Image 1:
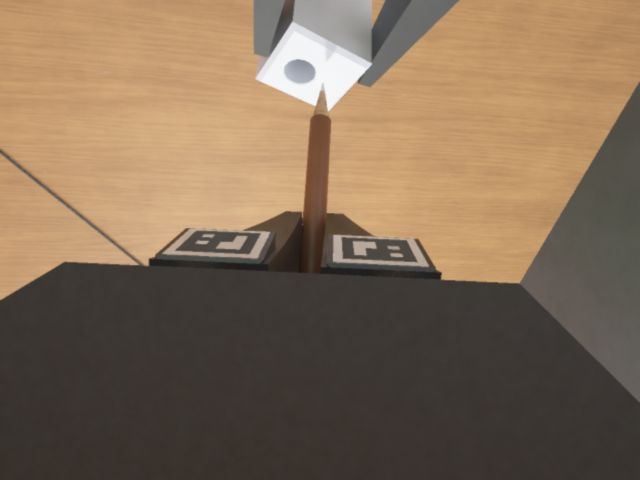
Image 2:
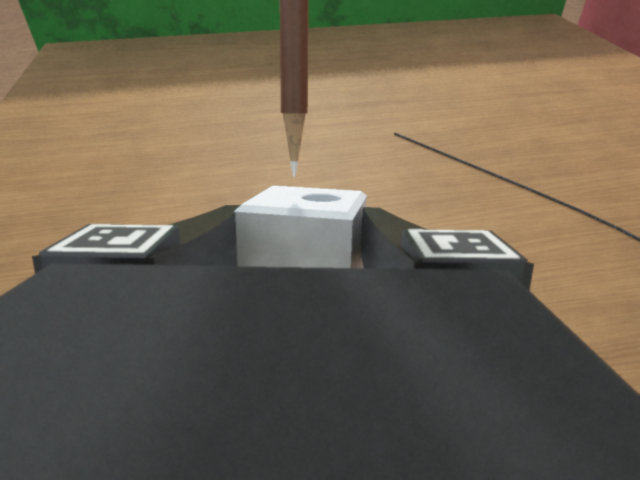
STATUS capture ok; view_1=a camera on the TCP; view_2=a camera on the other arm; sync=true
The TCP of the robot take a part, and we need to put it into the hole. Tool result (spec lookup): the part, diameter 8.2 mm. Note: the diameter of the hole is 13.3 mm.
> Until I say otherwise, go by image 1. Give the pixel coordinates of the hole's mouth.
(299, 72)

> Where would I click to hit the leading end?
(323, 83)

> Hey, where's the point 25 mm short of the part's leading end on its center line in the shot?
(319, 133)

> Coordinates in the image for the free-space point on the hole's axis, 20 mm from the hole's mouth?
(296, 110)

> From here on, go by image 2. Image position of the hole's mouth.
(321, 197)

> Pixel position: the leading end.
(294, 176)

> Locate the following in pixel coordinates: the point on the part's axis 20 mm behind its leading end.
(294, 110)

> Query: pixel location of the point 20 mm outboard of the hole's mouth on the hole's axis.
(322, 135)

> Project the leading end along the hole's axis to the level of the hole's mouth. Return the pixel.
(294, 200)

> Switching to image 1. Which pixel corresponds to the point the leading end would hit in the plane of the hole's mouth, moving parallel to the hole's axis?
(323, 68)

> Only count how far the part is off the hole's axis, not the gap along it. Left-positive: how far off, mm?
-9.8 mm

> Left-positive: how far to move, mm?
9.8 mm

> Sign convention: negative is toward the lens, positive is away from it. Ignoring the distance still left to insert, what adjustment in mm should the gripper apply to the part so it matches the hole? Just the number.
3.2

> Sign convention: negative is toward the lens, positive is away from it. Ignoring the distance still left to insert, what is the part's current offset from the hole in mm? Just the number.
-3.2

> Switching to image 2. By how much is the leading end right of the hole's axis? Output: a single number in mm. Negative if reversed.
-8.9

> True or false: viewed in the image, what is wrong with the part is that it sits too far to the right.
False
